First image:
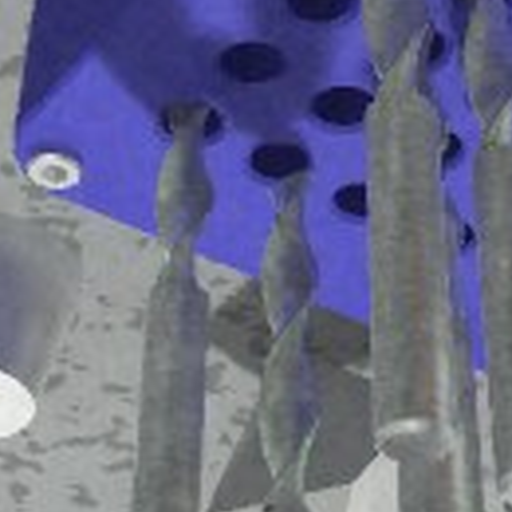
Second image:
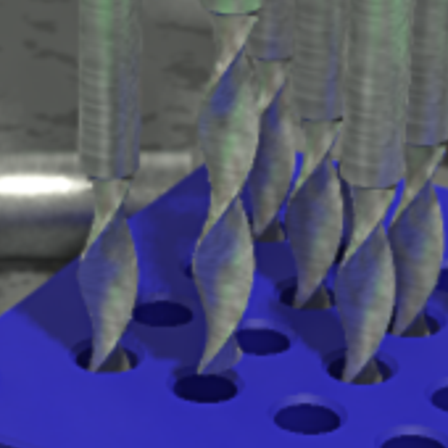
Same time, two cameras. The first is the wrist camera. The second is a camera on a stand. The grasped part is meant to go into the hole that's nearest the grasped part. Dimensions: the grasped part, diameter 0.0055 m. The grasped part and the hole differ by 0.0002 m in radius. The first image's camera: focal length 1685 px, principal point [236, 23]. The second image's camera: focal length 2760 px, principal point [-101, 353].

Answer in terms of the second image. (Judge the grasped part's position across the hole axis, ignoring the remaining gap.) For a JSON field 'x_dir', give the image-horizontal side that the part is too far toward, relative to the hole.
right
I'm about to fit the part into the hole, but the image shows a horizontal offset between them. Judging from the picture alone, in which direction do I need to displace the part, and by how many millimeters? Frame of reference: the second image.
Left, 1.2 mm.
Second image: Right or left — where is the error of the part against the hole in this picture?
Right
